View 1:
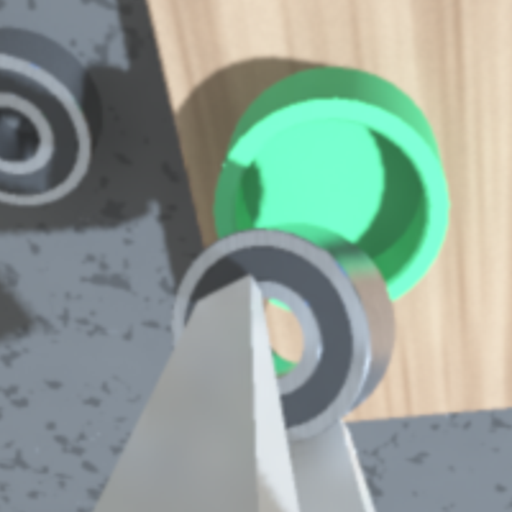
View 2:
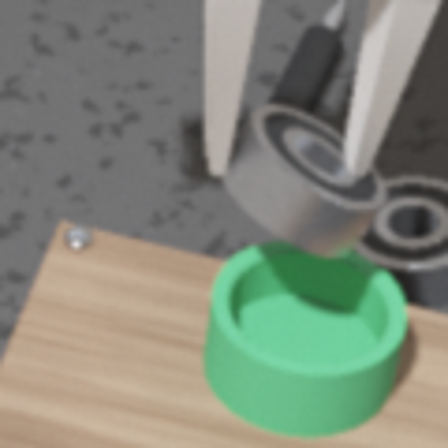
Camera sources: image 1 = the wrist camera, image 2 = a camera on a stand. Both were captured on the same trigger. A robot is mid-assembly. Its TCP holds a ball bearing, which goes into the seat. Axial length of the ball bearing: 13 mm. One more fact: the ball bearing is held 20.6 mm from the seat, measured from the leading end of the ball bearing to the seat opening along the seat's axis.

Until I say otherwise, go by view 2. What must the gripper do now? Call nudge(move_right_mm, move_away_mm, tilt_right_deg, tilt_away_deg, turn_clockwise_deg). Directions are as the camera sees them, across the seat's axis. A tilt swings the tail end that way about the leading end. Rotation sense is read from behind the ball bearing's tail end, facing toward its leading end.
nudge(8.1, -6.8, -24, -16, 0)

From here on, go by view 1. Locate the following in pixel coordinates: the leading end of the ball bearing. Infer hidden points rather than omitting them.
[297, 325]

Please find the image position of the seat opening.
[330, 217]

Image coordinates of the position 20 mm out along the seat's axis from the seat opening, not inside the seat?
[327, 271]

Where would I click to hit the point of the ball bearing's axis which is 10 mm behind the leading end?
[272, 336]

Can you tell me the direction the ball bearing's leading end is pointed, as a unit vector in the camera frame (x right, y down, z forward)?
[0.41, -0.24, 0.88]

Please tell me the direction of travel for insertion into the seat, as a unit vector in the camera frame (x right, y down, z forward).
[0.07, -0.59, 0.81]

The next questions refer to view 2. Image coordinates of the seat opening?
[309, 305]

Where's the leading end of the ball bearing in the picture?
[286, 203]

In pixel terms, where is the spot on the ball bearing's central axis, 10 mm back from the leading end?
[313, 166]

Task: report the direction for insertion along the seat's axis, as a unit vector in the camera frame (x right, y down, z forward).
[-0.14, 0.70, 0.69]

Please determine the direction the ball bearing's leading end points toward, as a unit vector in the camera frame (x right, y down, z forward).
[-0.55, 0.72, 0.42]

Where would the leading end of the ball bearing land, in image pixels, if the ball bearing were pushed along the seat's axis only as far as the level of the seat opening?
[274, 277]

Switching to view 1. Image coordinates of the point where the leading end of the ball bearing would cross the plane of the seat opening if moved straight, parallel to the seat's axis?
[303, 265]
